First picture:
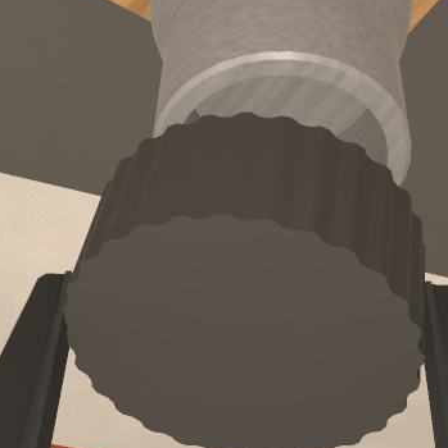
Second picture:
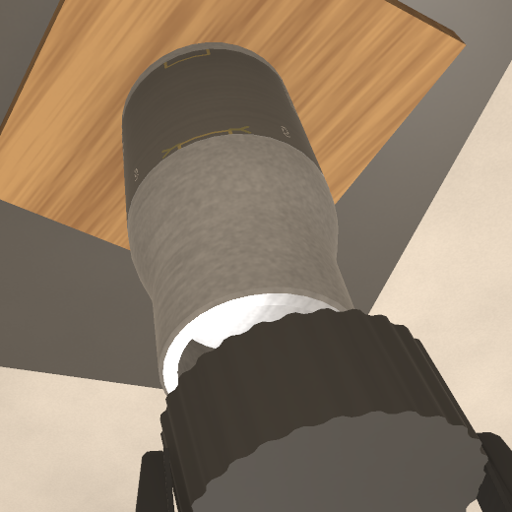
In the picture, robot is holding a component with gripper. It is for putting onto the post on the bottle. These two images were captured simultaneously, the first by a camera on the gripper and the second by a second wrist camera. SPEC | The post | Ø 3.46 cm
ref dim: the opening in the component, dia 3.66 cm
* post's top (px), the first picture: (281, 159)
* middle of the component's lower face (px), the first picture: (259, 243)
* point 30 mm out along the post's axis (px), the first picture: (281, 339)
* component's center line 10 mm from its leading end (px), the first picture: (248, 301)
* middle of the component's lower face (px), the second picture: (294, 407)
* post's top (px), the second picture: (262, 368)
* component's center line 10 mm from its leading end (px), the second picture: (316, 462)
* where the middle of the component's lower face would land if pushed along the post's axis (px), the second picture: (279, 351)
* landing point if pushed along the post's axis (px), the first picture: (260, 179)
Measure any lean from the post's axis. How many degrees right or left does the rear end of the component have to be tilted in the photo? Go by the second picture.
6° left.
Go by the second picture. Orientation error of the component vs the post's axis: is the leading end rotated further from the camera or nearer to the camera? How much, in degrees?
4° nearer
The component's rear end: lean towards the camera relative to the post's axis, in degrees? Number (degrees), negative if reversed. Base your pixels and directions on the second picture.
-4
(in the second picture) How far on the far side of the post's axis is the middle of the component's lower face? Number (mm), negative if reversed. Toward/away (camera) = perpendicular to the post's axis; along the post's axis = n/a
-3
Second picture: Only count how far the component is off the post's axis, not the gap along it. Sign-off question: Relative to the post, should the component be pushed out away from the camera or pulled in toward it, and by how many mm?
Out away from the camera, 3 mm
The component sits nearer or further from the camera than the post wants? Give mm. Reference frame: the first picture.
Further, 4 mm.
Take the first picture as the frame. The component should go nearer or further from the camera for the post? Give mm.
Nearer, 4 mm.
